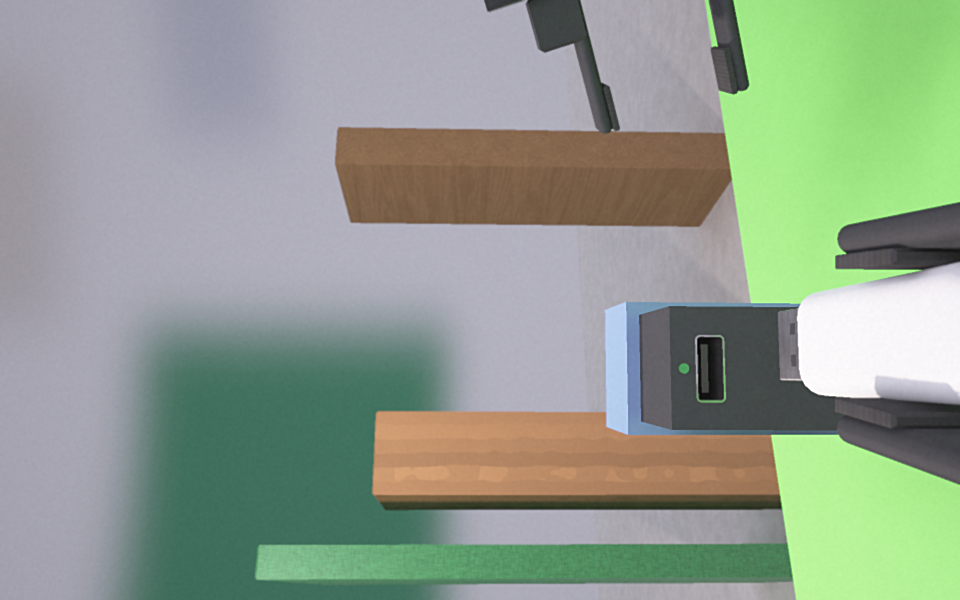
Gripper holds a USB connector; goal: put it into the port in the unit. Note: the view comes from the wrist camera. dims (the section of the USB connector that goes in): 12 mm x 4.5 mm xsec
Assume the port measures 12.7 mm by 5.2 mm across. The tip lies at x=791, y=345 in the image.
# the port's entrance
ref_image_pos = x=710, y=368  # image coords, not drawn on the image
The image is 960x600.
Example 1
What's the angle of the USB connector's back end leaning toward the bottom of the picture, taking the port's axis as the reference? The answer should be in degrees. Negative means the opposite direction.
0
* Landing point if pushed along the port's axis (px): x=746, y=348

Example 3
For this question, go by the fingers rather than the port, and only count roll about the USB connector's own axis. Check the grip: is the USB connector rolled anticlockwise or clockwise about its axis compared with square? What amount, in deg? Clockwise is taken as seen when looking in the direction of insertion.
0°
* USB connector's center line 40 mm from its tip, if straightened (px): x=939, y=335
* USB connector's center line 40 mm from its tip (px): x=939, y=335

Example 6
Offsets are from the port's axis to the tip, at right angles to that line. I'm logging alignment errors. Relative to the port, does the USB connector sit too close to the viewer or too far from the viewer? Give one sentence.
It sits too far from the viewer.
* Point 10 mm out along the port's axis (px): x=728, y=368
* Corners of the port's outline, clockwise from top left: x=696, y=336, x=722, y=336, x=724, y=400, x=698, y=400
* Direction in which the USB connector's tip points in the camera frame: [-0.03, 0.10, 0.99]
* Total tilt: 0°
